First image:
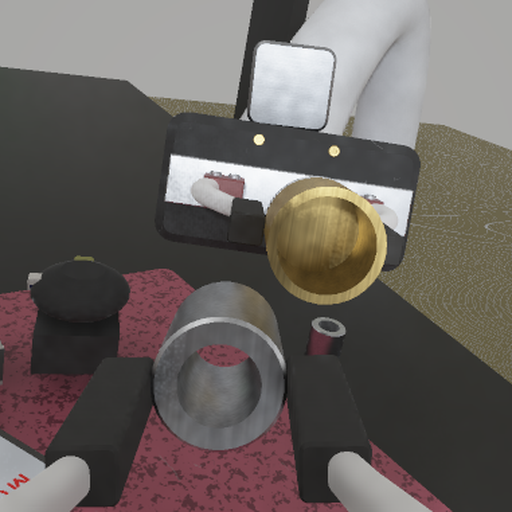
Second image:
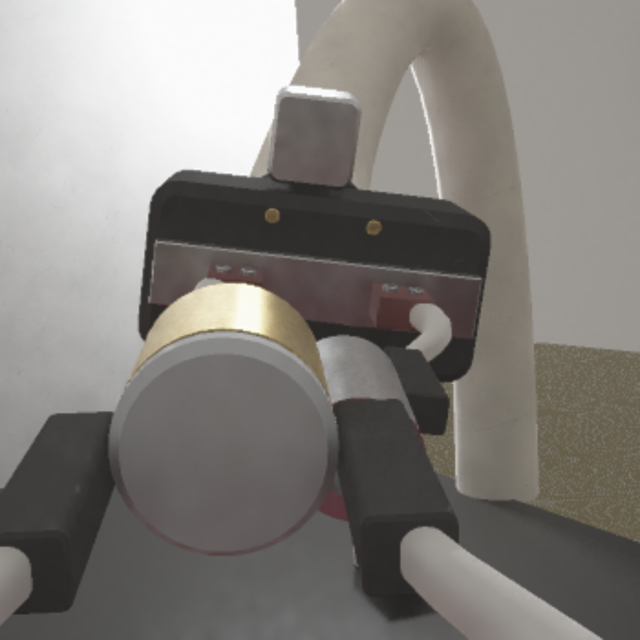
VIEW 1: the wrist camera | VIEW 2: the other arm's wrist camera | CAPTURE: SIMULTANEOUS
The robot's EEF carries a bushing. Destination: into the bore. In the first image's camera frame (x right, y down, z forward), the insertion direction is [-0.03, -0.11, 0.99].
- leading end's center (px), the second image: (358, 460)
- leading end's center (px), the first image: (225, 334)
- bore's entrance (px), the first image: (327, 246)
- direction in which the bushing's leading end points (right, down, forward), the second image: [0.01, 0.20, -0.98]
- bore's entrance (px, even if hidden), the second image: (230, 372)
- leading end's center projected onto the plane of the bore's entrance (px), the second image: (367, 491)
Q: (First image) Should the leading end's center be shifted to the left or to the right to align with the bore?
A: right
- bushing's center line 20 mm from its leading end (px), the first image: (221, 364)
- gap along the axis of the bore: 11.2 mm
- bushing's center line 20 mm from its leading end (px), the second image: (347, 410)
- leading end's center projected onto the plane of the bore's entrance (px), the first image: (226, 318)
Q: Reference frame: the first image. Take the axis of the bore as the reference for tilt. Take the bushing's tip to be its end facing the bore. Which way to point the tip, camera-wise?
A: Toward the camera.
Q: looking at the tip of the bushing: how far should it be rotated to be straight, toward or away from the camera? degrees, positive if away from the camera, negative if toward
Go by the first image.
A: -4°
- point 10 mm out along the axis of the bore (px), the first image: (333, 255)
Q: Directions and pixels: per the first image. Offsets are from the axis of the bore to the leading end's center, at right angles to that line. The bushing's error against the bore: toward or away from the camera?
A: Away
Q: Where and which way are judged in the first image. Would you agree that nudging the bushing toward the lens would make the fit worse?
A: No
